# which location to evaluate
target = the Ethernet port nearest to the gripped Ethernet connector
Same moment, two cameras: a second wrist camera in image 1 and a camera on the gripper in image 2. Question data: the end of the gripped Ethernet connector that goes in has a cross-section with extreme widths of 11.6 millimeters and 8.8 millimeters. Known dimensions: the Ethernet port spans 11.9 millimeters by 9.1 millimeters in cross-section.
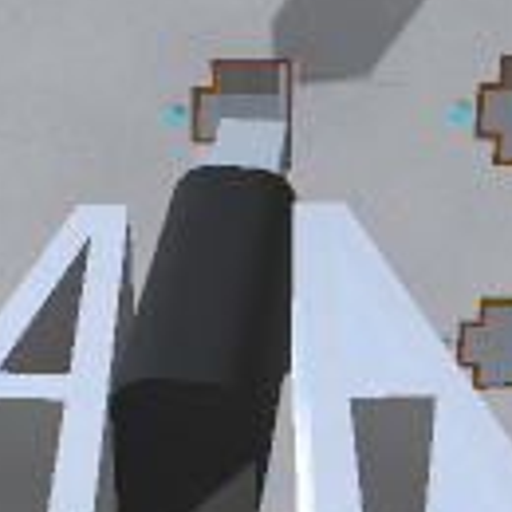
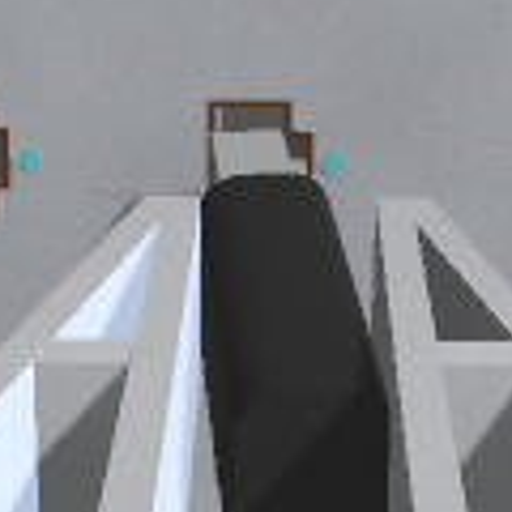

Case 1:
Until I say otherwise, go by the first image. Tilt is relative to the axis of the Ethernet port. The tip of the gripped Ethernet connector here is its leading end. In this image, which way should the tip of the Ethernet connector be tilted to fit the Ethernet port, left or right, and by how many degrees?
Left, 7 degrees

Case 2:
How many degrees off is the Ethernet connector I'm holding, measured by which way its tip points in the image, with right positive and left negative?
7°

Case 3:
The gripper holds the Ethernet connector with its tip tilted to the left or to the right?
The tip is tilted to the right.

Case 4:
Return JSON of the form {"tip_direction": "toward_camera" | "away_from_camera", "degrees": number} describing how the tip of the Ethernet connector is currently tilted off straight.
{"tip_direction": "away_from_camera", "degrees": 2}

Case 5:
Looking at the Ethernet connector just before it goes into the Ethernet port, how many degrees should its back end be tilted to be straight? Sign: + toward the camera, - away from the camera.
-2°

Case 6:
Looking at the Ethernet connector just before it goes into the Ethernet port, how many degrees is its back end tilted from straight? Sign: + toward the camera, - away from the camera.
+2°

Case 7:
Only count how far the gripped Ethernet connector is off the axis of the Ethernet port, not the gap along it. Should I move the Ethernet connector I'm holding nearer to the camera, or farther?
I should move it nearer.

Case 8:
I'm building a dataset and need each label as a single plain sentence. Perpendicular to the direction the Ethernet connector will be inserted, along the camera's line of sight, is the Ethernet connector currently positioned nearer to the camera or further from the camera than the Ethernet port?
It is positioned further from the camera.

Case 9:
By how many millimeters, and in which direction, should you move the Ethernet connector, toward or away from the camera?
1.4 mm toward the camera
